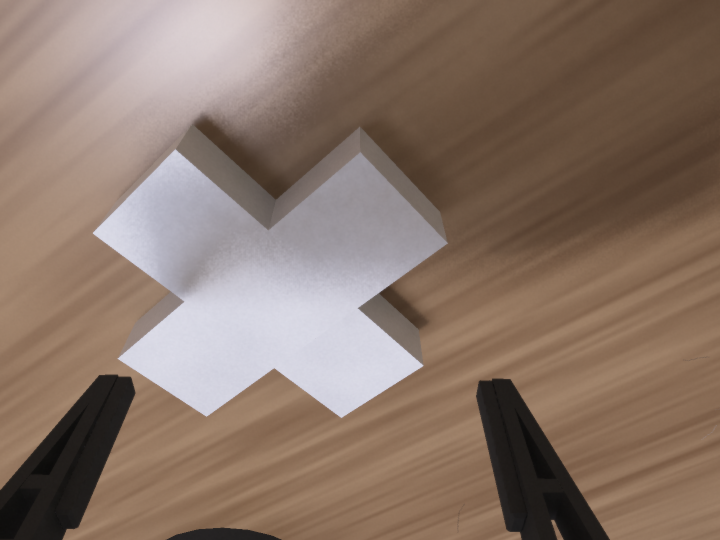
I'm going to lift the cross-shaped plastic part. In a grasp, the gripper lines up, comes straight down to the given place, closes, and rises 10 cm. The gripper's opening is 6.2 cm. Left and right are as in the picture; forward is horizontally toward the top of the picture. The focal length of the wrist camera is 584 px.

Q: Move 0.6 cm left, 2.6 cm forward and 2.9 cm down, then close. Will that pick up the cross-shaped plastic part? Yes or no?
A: No
